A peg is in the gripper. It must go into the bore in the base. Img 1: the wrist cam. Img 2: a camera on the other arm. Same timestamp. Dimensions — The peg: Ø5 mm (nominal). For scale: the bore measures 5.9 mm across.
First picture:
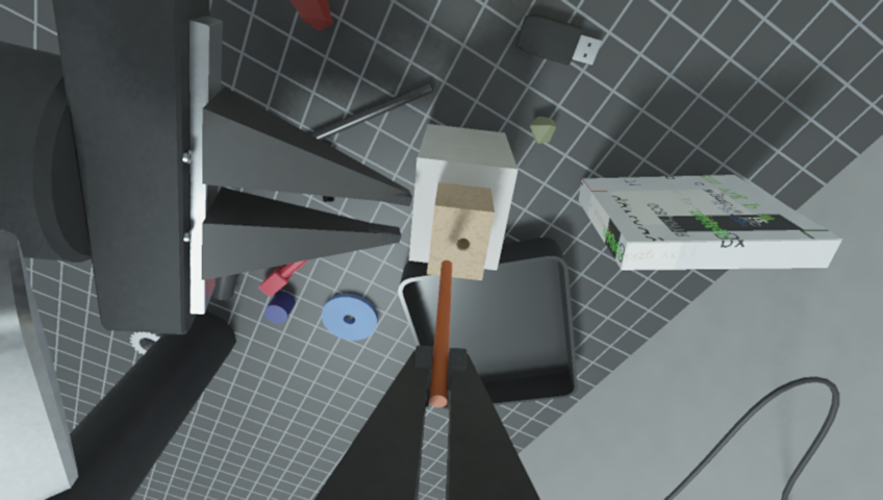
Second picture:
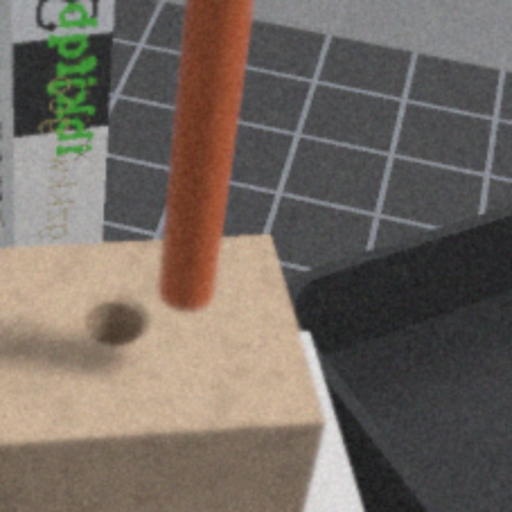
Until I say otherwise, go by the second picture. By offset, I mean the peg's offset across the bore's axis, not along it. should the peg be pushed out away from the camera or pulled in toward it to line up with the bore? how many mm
pushed out away from the camera, 5 mm
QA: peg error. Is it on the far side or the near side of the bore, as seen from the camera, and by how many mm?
Near side, 5 mm
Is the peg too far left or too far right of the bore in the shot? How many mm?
Right, 6 mm
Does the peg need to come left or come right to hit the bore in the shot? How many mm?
Left, 6 mm
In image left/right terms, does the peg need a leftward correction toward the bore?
Yes
